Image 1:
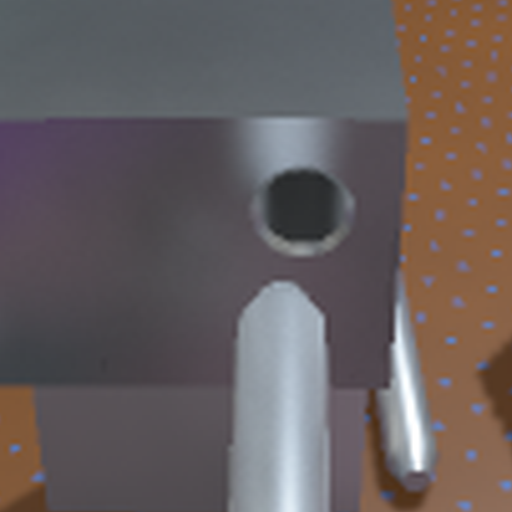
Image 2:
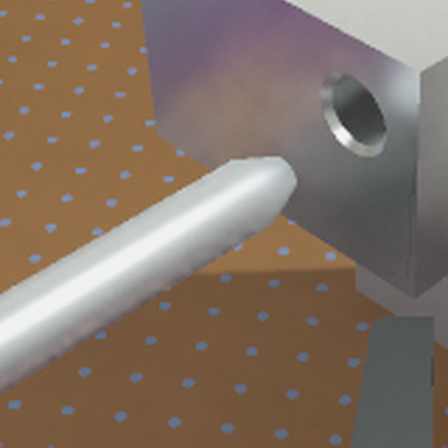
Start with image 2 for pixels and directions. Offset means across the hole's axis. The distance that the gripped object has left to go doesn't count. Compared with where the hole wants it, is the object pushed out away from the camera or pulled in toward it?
Pushed out

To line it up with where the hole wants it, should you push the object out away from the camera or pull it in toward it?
Pull in

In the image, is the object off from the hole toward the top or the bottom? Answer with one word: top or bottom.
bottom

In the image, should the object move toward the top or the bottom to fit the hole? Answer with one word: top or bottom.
top

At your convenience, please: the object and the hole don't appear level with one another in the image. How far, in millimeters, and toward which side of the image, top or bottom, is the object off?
Toward the bottom, 2 mm
